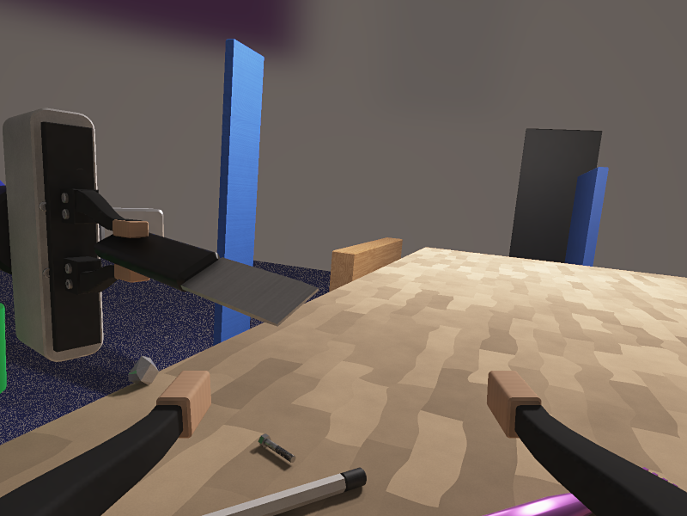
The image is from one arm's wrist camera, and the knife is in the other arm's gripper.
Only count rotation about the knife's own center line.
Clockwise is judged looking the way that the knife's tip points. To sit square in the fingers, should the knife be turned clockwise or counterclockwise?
counterclockwise
